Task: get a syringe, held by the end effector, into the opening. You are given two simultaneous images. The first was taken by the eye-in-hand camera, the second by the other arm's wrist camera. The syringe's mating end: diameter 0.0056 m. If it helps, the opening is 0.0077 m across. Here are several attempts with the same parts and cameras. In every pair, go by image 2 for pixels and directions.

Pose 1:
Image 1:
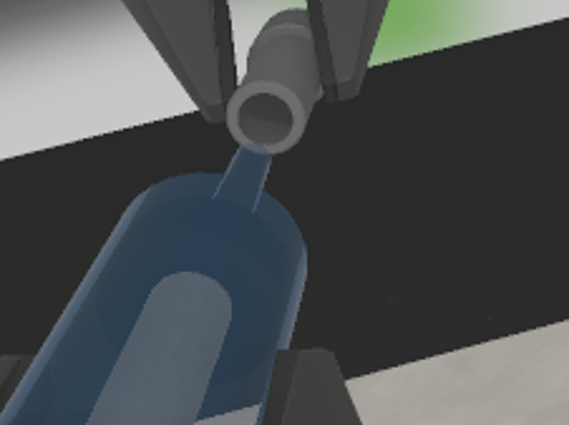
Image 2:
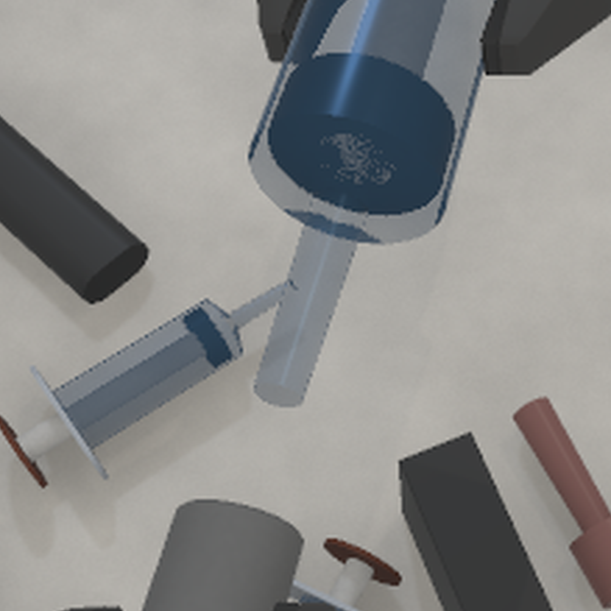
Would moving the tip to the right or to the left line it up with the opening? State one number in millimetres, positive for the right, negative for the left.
0
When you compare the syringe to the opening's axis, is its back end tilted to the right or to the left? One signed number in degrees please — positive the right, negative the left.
1
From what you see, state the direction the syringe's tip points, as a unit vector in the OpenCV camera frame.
[-0.17, 0.83, -0.53]

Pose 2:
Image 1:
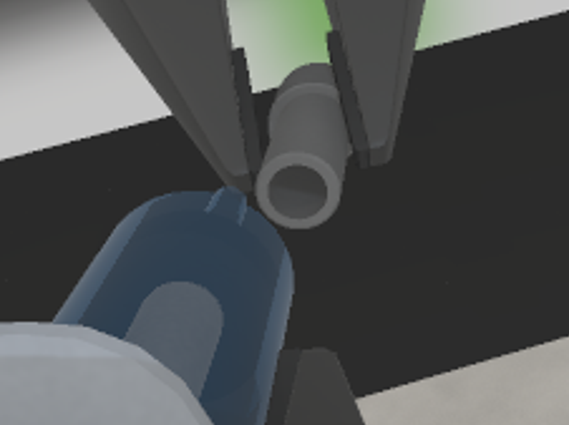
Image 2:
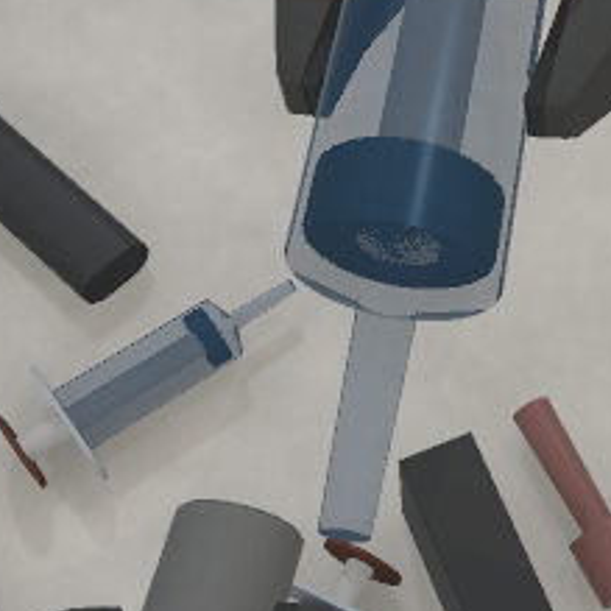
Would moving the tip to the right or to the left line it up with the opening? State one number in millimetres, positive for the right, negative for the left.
-8
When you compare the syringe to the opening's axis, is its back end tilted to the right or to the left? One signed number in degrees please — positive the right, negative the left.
-4
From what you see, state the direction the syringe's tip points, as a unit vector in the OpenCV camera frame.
[-0.12, 0.90, -0.41]
